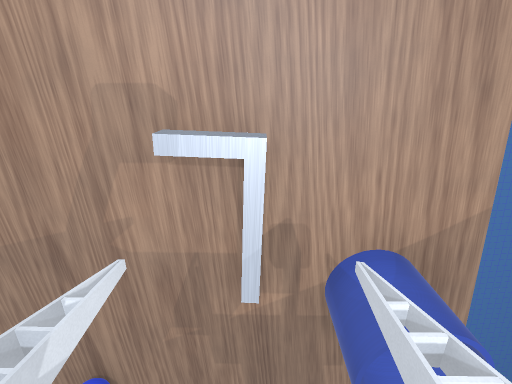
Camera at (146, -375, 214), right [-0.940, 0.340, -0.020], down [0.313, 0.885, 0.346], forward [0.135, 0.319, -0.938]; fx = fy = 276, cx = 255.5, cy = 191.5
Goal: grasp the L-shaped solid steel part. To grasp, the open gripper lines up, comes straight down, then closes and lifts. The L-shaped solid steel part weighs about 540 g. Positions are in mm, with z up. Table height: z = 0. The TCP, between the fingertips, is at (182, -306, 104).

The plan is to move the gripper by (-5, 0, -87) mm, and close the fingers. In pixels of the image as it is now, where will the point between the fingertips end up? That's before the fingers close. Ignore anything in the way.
(255, 195)

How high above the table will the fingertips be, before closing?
17 mm

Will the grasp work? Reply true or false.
true
